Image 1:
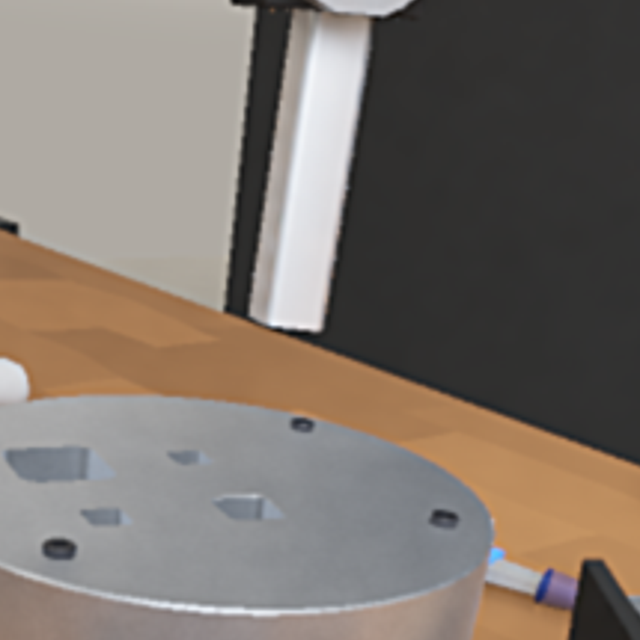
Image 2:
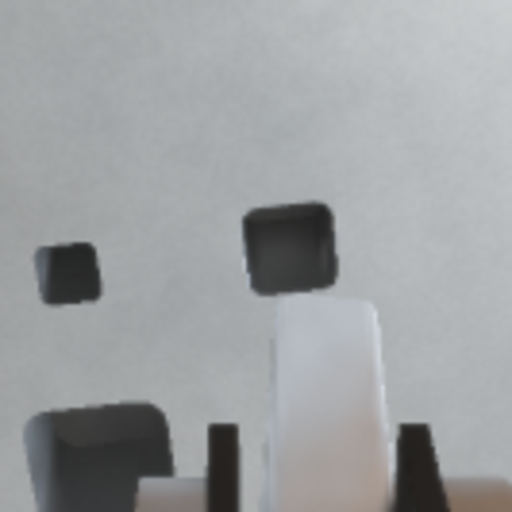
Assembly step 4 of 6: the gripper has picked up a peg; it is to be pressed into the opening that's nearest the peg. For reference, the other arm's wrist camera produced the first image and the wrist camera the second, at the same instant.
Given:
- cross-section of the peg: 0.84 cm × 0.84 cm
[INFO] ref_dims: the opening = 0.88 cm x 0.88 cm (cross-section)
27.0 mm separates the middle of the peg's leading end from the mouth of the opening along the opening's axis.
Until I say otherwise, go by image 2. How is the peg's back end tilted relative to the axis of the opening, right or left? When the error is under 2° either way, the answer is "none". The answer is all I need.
Left
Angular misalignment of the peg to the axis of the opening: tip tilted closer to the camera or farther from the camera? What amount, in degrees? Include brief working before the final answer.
If it were straight, the peg would be seen about 23° from end-on
It's seen about 20° from end-on
Its back end leans 23 - 20 = 3° closer to the camera, so its tip points farther from the camera
So: 3° farther
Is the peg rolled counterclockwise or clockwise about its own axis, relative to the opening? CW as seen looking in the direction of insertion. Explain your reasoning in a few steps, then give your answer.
Across its tip, its midline runs from [272, 341] to [374, 349]
Matched to the opening, that would run from [272, 350] to [374, 341]
So it's rolled about 10° clockwise
So: Clockwise
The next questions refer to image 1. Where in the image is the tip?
[285, 322]
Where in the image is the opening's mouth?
[248, 507]
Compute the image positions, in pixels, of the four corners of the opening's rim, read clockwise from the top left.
[208, 498], [261, 494], [288, 516], [233, 520]
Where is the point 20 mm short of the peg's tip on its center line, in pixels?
[310, 162]
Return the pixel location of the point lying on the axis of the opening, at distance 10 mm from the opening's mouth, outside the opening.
[256, 441]
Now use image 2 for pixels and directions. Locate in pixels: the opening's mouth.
[290, 249]
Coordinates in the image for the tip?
[323, 345]
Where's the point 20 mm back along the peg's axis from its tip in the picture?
[323, 440]
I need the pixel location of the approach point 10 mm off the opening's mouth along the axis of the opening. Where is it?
[295, 287]
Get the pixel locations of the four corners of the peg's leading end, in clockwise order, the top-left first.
[275, 292], [379, 300], [369, 397], [268, 389]
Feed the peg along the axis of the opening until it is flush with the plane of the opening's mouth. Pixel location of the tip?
[304, 235]
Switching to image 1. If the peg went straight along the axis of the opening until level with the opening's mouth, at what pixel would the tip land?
[260, 510]
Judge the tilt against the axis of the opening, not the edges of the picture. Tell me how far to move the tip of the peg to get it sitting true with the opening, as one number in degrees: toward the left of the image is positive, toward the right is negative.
-2°
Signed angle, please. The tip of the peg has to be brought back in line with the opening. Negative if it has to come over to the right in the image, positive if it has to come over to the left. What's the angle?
-2°
